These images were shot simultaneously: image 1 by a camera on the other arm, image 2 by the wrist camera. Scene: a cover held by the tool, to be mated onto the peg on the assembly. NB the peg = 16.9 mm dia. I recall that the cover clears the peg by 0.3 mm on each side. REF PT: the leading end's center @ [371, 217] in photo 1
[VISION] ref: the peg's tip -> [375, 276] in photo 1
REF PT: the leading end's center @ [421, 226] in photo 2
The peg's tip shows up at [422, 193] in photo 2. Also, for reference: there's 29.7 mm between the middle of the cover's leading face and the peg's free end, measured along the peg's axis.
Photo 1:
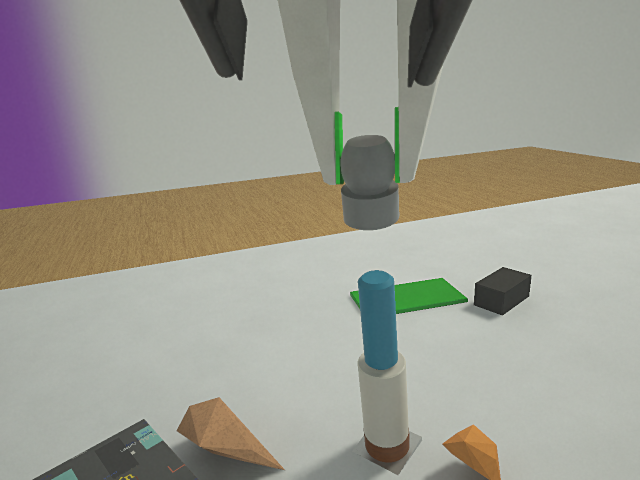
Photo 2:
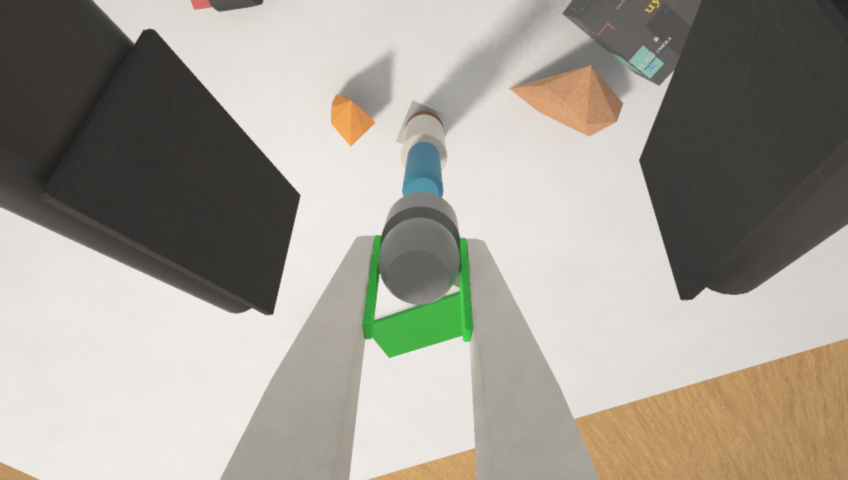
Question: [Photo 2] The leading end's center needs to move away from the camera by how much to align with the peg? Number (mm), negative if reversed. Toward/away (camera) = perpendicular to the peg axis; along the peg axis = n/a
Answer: 0.2
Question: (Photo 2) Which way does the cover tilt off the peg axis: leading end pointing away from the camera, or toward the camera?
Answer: away
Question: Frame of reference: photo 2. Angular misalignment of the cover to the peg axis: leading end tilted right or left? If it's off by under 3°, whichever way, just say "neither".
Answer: neither
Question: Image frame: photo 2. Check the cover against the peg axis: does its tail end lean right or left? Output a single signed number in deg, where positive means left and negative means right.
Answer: 1
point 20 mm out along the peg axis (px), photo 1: [372, 237]
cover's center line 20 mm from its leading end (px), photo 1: [368, 174]
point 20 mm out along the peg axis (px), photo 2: [422, 214]
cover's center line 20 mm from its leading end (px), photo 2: [419, 252]
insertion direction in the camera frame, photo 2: [0.00, -0.46, 0.89]
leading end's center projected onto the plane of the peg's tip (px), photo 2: [422, 192]
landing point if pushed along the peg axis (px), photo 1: [375, 277]
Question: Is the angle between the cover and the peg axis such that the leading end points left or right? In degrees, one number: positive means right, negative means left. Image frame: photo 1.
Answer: 0
